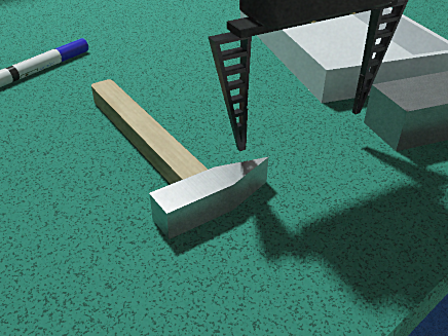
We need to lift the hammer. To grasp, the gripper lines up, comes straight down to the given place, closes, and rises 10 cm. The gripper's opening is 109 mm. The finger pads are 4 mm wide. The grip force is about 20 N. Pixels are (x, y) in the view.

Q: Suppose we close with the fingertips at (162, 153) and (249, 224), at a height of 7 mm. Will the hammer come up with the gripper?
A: No.
